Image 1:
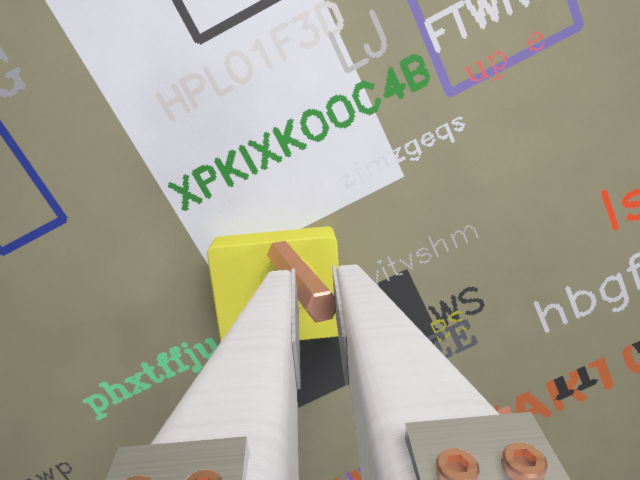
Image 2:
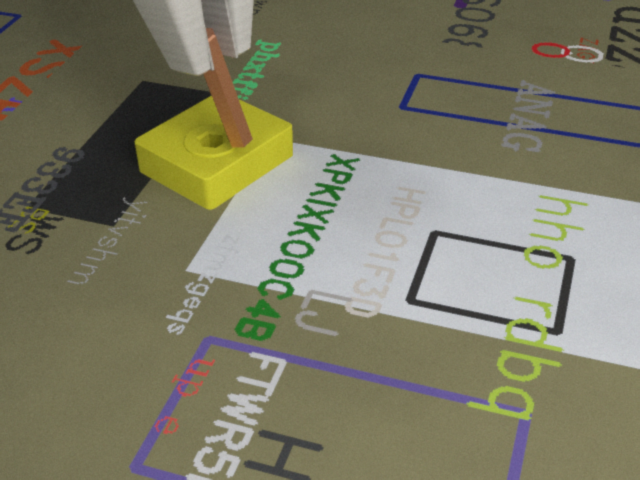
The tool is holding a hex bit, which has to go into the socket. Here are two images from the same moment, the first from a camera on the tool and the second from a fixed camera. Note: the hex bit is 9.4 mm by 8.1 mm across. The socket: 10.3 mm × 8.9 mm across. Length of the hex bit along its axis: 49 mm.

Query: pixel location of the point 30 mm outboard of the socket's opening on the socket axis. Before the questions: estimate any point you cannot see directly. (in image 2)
(204, 68)
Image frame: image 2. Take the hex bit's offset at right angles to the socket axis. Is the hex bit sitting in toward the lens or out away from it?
in
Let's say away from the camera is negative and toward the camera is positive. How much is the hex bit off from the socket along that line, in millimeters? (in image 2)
+8.7 mm
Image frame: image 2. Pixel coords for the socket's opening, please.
(211, 139)
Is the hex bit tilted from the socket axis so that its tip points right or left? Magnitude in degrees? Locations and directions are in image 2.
Right, 12°
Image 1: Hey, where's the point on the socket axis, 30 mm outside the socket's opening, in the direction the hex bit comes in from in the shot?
(288, 319)
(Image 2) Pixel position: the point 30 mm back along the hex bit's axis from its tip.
(218, 78)
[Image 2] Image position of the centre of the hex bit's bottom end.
(241, 140)
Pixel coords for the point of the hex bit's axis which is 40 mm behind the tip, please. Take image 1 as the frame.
(313, 295)
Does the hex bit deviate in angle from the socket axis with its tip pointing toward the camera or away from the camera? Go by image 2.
Away
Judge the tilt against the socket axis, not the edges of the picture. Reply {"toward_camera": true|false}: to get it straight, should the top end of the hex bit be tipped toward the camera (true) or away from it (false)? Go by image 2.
{"toward_camera": false}
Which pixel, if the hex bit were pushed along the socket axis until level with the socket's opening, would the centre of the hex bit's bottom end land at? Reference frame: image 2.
(241, 149)
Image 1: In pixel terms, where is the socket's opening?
(289, 283)
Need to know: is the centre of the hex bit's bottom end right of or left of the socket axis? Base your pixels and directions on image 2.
Right
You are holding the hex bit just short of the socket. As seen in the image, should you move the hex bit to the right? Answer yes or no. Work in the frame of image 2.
No
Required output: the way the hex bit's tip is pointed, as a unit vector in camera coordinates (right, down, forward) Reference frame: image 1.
[-0.31, -0.27, 0.91]
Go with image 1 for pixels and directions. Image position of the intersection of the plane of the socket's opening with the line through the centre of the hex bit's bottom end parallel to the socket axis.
(279, 248)
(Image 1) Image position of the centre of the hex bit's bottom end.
(279, 252)
